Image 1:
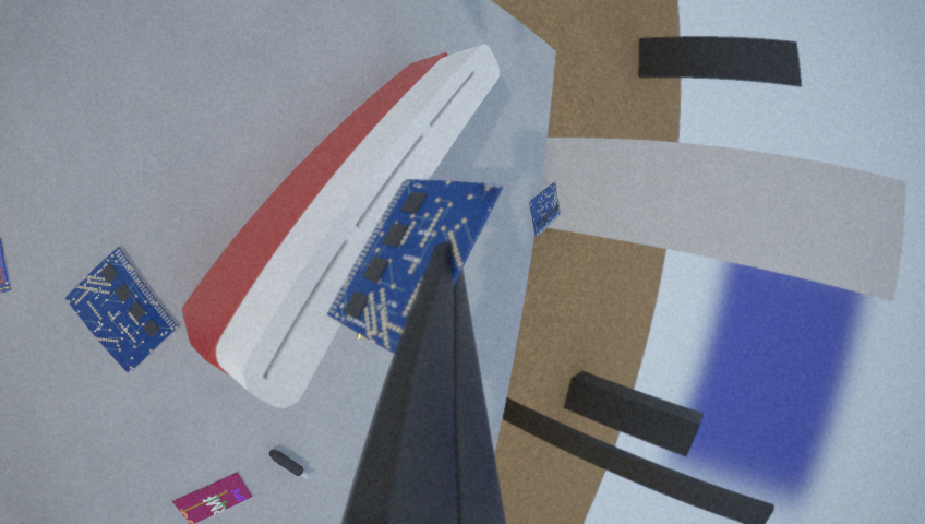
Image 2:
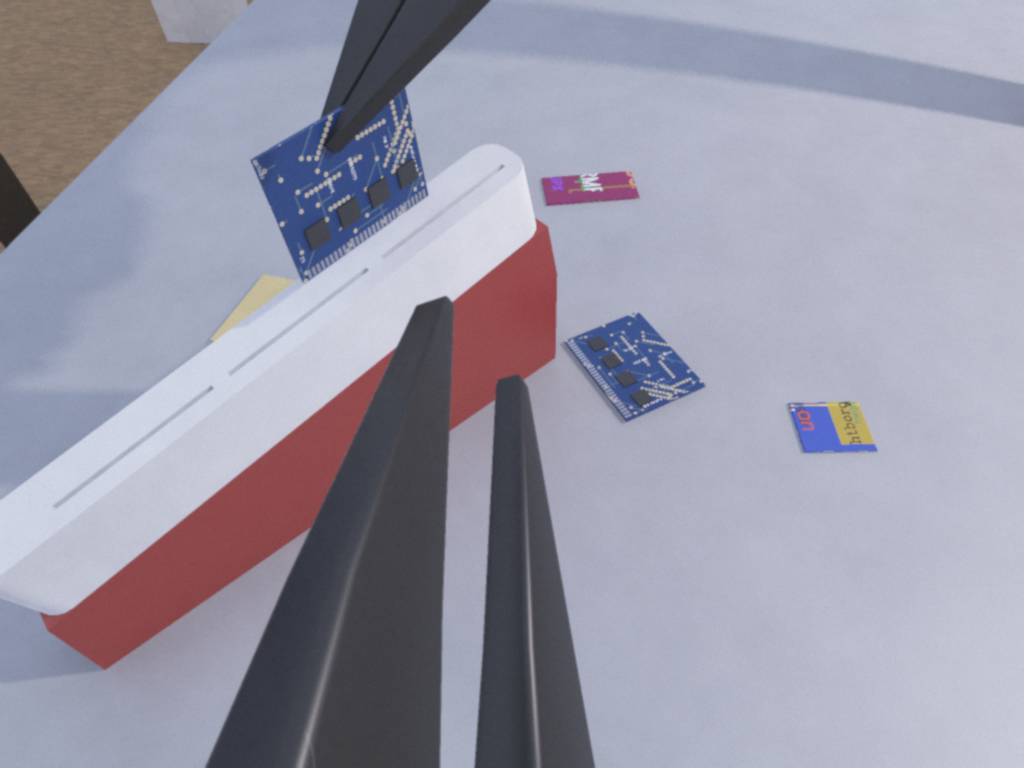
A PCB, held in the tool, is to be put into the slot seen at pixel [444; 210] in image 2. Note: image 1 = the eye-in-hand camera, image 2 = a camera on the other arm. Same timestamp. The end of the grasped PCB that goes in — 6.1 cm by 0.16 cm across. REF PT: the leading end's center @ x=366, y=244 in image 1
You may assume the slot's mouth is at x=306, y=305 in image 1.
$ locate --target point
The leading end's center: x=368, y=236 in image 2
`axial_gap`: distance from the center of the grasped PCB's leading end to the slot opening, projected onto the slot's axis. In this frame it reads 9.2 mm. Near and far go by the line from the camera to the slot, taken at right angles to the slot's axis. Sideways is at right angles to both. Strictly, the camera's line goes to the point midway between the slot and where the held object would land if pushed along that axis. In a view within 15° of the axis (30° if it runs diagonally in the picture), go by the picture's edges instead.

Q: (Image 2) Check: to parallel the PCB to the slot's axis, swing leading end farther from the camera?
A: yes

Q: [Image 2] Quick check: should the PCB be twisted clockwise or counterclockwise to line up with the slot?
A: clockwise

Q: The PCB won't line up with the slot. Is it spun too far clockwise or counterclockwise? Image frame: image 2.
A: It's spun 9° too far counterclockwise.

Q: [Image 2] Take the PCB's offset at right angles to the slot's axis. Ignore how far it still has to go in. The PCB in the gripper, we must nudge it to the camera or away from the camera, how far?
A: Away from the camera, 9 mm.

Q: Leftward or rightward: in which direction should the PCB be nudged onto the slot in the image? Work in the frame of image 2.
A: Rightward

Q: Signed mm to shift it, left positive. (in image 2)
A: -30 mm

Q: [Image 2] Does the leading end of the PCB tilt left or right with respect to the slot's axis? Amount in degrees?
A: left, 7°

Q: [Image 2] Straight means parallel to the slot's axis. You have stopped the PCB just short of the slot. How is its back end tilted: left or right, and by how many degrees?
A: Right, 7°
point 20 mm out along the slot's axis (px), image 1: x=336, y=312
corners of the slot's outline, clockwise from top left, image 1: x=345, y=238, x=349, y=242, x=267, y=378, x=262, y=376
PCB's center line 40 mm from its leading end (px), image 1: x=443, y=264
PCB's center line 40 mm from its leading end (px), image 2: x=337, y=134
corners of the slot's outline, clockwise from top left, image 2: x=381, y=255, x=500, y=164, x=504, y=166, x=384, y=258
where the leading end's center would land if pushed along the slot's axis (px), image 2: x=377, y=254
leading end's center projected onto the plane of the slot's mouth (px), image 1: x=352, y=244

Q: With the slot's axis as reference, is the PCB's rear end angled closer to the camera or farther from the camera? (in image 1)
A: closer

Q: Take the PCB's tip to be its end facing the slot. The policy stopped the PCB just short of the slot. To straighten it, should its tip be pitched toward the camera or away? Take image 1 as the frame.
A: Its tip should be pitched toward the camera.
